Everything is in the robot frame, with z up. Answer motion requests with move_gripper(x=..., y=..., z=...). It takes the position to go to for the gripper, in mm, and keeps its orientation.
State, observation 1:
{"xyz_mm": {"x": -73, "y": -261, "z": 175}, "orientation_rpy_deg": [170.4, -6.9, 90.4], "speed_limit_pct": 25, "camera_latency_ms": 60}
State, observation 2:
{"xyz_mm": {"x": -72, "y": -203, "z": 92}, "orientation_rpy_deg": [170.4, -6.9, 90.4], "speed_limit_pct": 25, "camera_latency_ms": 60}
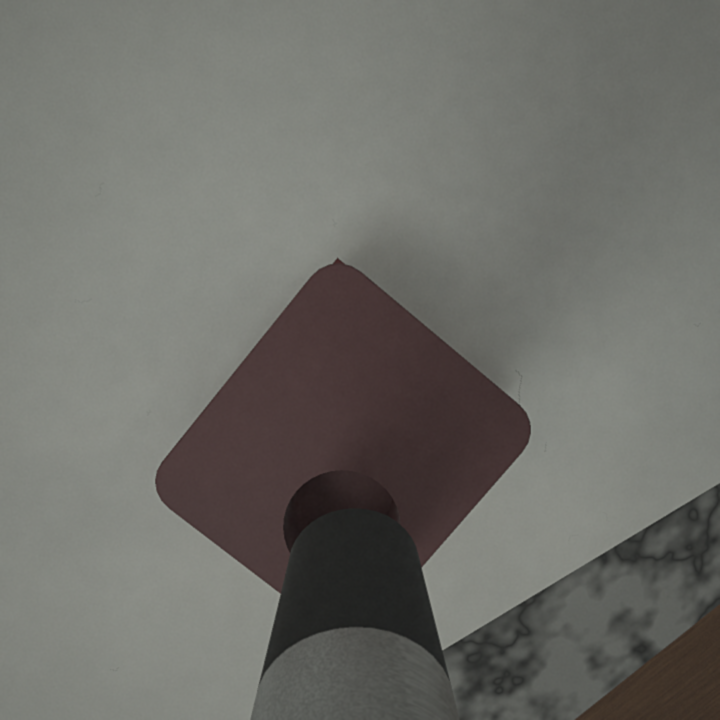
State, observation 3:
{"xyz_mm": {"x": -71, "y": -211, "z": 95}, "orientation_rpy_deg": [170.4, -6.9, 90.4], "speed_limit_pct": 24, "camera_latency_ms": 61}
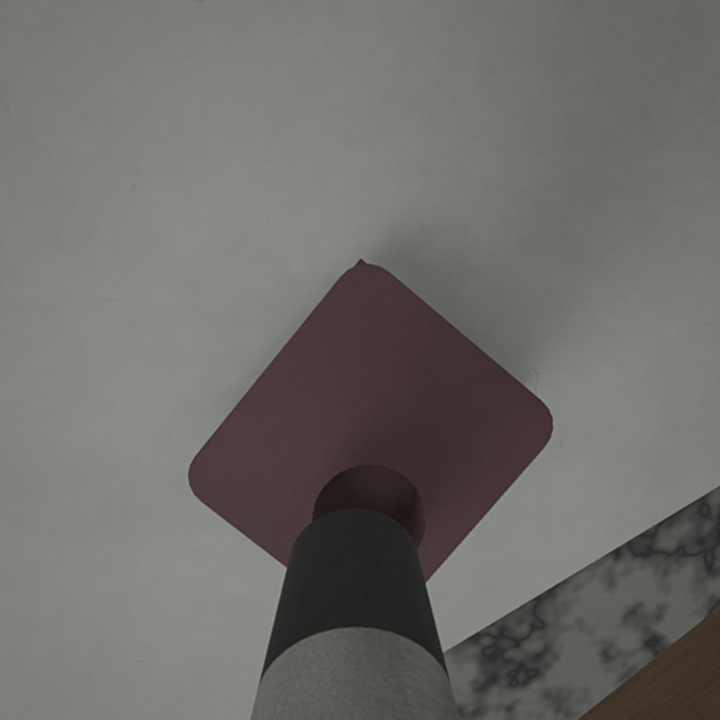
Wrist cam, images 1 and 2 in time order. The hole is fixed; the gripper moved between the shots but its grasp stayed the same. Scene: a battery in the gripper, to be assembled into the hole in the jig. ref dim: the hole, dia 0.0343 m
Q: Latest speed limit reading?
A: 24%
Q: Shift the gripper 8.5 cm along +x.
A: move_gripper(x=14, y=-211, z=95)
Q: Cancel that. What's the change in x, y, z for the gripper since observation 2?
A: {"x": 1, "y": -8, "z": 3}
